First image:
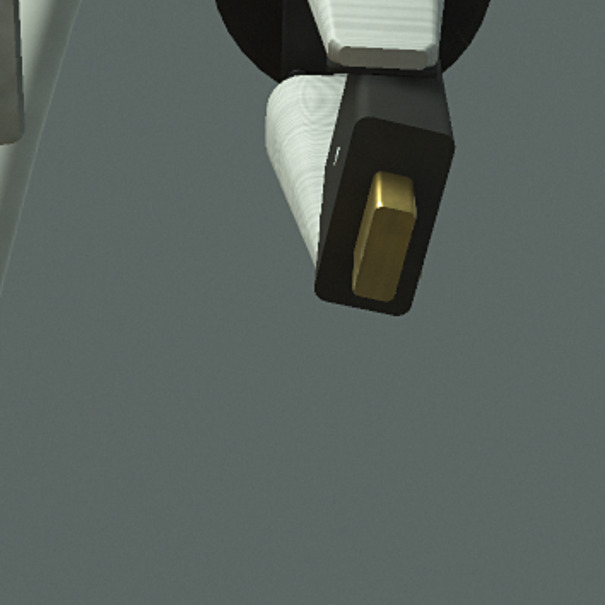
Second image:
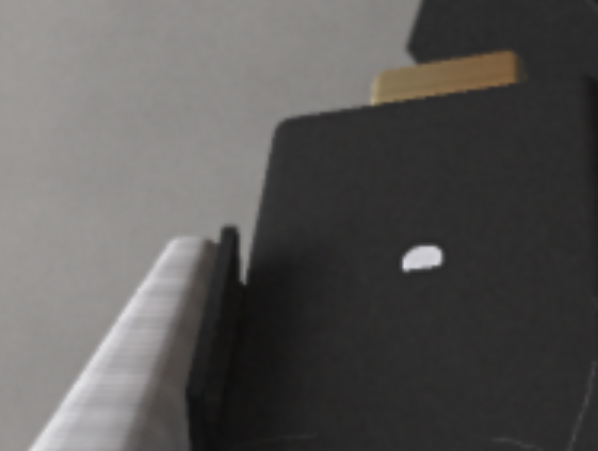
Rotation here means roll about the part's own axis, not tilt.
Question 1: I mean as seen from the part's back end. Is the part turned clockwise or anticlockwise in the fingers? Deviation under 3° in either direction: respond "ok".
anticlockwise
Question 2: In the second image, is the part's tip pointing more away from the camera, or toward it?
away
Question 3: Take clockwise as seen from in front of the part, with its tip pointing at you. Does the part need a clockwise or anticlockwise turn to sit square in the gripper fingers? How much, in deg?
anticlockwise, 11°
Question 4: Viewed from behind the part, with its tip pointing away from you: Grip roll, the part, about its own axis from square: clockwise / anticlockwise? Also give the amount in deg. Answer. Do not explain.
anticlockwise, 11°
